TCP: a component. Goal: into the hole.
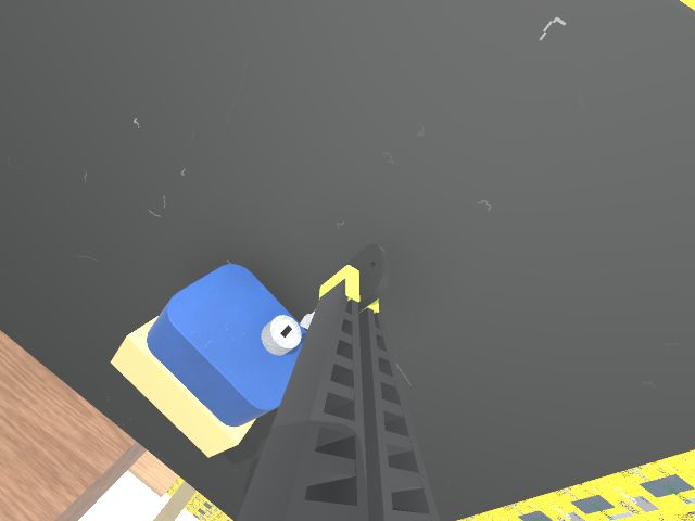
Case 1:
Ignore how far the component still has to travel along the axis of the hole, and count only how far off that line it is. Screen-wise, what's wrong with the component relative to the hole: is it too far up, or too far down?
It's too far down on the screen.
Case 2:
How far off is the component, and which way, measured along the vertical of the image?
2.3 mm toward the bottom
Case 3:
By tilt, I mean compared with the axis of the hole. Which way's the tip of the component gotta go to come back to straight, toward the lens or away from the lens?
Away
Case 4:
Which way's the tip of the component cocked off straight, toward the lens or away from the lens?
Toward
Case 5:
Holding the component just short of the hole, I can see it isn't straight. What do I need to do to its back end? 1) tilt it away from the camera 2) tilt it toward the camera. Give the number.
2
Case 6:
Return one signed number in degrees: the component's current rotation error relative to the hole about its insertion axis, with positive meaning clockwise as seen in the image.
-27
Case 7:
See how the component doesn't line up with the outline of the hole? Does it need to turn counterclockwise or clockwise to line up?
clockwise
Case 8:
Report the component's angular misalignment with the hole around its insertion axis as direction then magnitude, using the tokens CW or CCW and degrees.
CCW 27
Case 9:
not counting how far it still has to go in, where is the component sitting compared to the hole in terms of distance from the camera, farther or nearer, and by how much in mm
farther, 1.1 mm
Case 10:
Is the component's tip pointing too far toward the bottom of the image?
Yes
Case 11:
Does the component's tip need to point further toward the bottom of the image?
No
